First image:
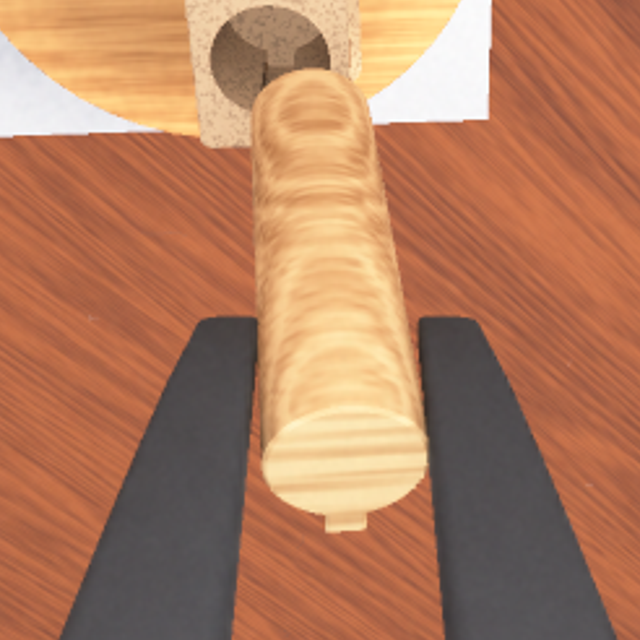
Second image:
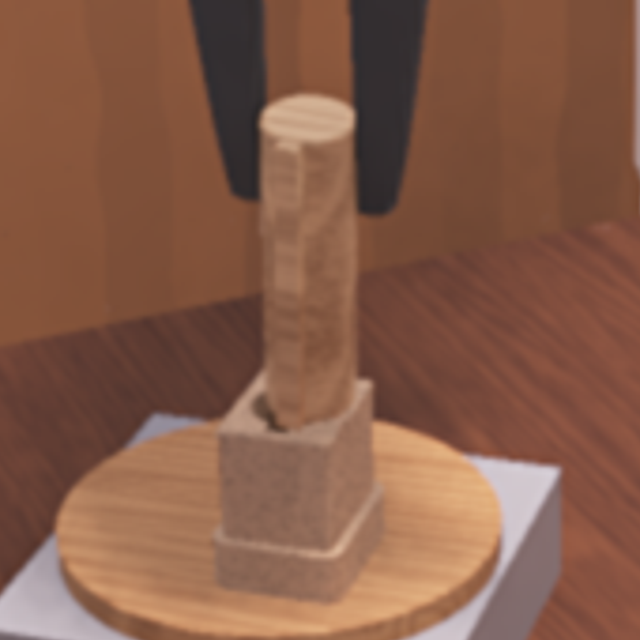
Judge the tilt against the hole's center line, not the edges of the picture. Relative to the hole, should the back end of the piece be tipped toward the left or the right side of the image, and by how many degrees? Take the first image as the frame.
Toward the left side, 5 degrees

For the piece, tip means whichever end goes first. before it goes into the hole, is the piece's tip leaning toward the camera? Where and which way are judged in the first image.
yes

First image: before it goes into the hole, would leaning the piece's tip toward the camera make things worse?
yes

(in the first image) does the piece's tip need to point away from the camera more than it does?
yes

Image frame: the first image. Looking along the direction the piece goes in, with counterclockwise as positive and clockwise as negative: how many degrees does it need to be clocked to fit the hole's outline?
2°

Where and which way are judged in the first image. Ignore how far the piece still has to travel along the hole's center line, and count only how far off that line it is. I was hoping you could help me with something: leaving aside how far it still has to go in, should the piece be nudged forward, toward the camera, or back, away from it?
forward

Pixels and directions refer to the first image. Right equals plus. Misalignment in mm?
6.9 mm
